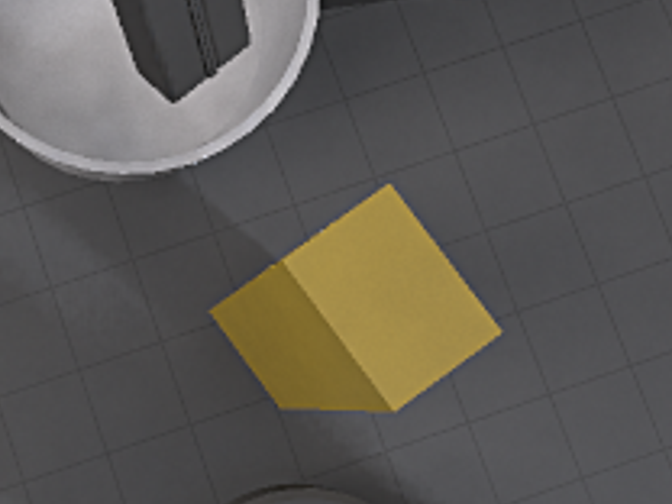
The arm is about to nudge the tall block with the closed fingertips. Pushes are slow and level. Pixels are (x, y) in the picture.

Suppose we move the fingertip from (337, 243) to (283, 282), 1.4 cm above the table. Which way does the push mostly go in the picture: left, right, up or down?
left

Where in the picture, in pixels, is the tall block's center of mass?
(323, 319)

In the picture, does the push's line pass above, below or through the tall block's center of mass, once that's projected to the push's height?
Above it

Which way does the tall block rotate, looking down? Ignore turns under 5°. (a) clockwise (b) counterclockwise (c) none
b
